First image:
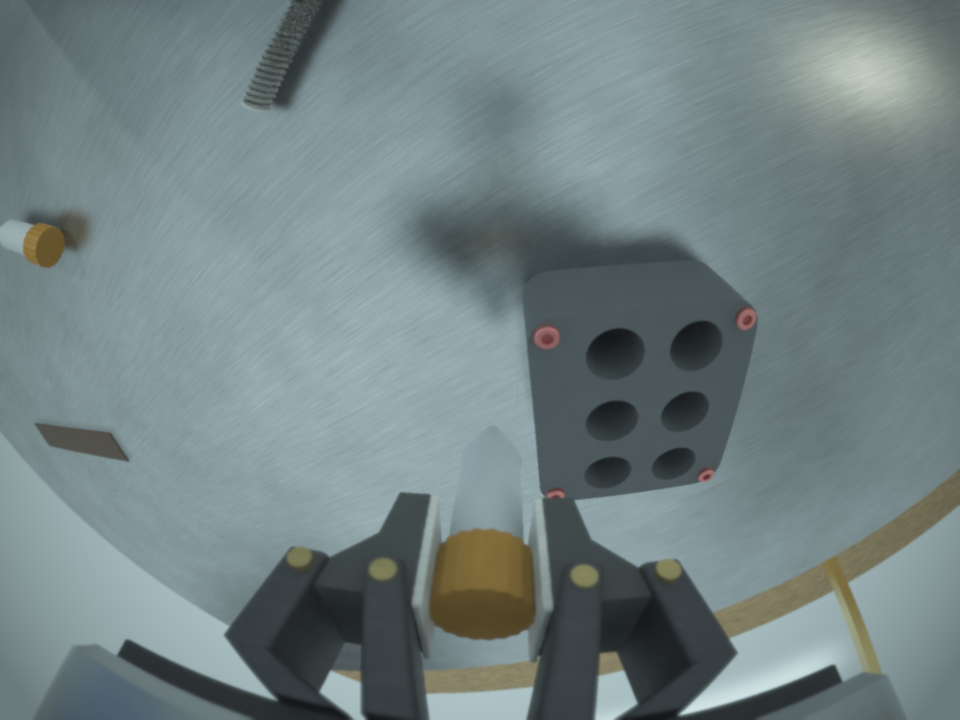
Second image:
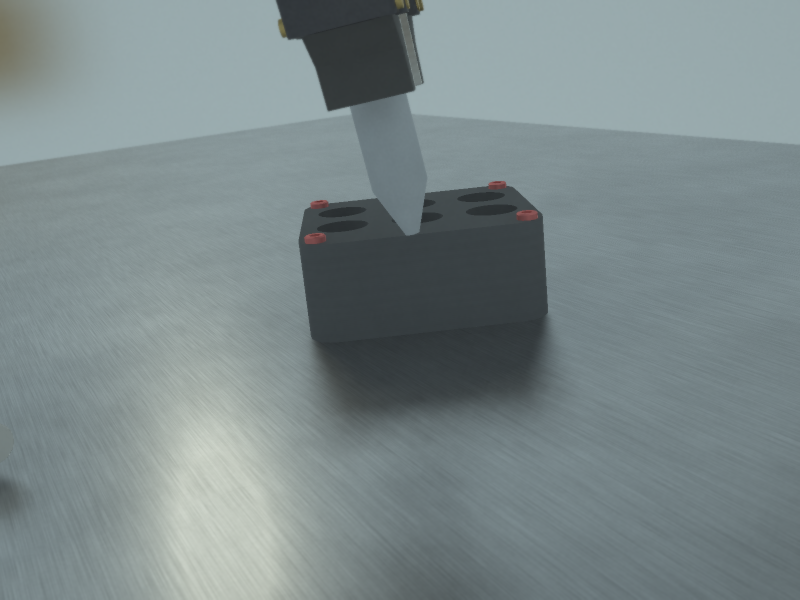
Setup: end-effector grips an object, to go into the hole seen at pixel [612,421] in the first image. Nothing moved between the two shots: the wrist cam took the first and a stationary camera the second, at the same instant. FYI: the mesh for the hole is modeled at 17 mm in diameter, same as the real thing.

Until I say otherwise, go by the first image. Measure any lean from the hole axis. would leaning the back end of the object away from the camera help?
yes

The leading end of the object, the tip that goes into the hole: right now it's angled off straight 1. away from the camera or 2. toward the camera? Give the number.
1

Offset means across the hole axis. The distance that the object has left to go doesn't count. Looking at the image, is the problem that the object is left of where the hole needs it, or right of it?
It's left of it.
